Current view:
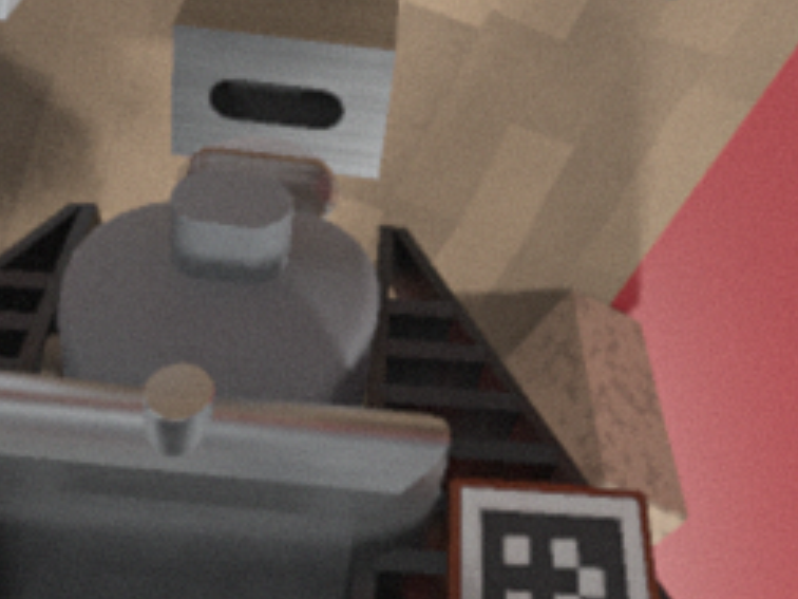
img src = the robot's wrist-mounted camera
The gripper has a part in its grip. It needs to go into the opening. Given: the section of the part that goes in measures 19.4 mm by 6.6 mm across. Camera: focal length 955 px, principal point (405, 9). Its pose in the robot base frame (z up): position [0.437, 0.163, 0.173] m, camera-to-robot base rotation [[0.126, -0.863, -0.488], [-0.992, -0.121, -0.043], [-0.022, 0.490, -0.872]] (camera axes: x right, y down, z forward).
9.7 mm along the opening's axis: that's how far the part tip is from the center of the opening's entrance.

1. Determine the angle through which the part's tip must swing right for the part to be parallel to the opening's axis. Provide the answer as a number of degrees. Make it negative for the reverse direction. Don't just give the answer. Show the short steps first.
Tip at (268, 145)
50 mm back along its center line: (191, 468)
If it were straight, that would be at (191, 468)
The difference has a component of 0.0 px left
At about 10.59 px/mm, that's 0.0 / 10.59 = 0.0 mm
Its rear end leans asin(0.0 / 50) = 0° that way
=> 0
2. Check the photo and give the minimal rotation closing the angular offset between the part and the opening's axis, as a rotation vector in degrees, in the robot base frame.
[0, 0, 0]
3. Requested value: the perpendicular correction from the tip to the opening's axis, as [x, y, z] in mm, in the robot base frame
[0.1, 0.3, 0.0]
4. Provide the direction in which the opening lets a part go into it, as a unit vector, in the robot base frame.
[0.00, 0.00, -1.00]
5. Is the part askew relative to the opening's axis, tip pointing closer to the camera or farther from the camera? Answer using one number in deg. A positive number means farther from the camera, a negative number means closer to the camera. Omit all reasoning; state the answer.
0
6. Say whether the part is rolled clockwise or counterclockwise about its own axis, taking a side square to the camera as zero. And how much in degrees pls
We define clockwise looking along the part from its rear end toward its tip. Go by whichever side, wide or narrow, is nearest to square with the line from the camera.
counterclockwise, 7°
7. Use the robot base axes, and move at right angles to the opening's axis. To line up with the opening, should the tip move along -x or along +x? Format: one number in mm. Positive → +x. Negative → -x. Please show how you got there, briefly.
Move right ≈ -0.3 mm, along [-0.13, -0.99, 0.00]
Move farther from the camera ≈ 0.0 mm, along [-0.99, 0.13, 0.00]
x: -0.3 × -0.13 + 0.0 × -0.99 = 0.0 mm
=> 0.0
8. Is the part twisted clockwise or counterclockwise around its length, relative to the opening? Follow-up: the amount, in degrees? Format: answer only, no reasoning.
0°
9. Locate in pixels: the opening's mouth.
(276, 104)
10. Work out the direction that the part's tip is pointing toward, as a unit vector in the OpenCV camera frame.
[0.02, -0.49, 0.87]
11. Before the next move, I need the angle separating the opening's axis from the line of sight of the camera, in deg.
36°
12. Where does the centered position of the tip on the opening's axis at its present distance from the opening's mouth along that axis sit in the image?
(267, 144)
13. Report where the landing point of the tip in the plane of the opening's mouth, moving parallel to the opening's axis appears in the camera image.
(278, 105)
